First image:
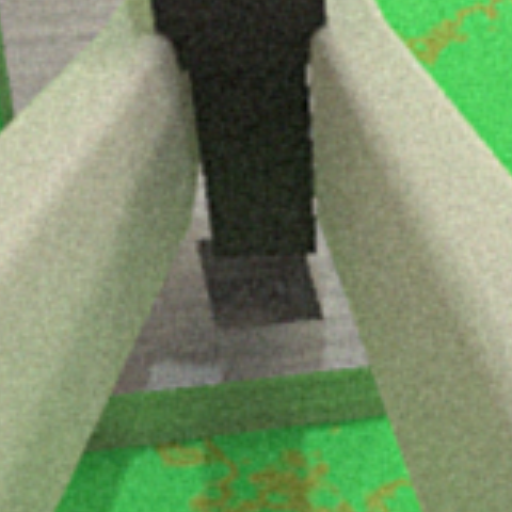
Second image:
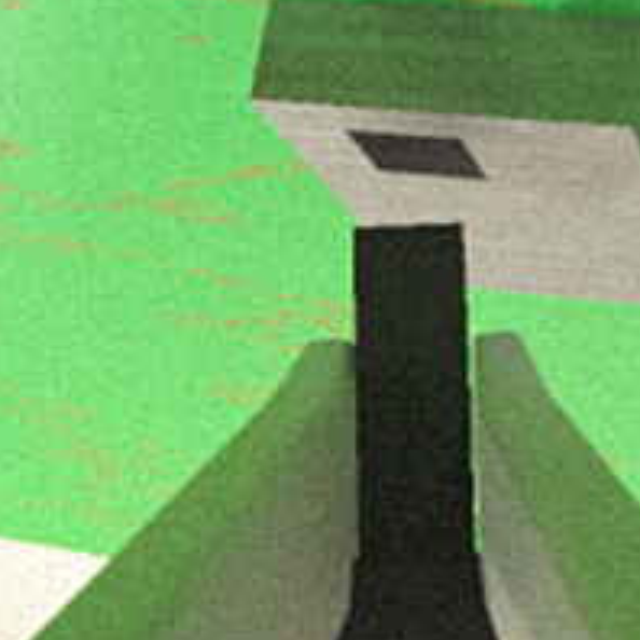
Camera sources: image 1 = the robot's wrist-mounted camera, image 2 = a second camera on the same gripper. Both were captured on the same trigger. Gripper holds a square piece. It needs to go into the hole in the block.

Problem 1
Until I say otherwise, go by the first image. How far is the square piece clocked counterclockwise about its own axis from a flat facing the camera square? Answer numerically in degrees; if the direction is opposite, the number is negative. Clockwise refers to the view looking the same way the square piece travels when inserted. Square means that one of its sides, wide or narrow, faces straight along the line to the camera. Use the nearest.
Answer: -4.2
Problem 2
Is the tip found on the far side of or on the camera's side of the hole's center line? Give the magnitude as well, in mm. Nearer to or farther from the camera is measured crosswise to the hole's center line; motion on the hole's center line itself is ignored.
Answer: far side, 2.2 mm
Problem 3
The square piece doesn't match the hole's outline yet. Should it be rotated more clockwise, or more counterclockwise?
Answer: It should be rotated more counterclockwise.
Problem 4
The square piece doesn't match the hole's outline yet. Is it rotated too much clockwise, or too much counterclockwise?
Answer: It's rotated too much clockwise.
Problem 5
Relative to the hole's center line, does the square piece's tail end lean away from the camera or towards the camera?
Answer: towards
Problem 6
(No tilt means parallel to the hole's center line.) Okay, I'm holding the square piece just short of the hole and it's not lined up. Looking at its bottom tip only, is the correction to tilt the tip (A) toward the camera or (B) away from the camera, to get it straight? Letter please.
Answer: A
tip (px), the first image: (265, 214)
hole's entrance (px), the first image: (259, 278)
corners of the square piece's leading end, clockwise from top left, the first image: (215, 175), (314, 171), (317, 255), (213, 259)
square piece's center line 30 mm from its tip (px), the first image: (246, 21)
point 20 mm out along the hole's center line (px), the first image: (288, 157)
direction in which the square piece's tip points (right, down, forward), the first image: [0.03, 0.68, 0.73]
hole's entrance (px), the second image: (418, 155)
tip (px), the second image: (410, 241)
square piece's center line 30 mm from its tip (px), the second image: (419, 553)
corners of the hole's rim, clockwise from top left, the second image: (344, 129), (461, 138), (488, 180), (377, 171)
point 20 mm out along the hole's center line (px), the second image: (381, 358)
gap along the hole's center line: 7.8 mm
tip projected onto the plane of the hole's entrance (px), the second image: (424, 164)
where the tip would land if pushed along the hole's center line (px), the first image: (254, 260)
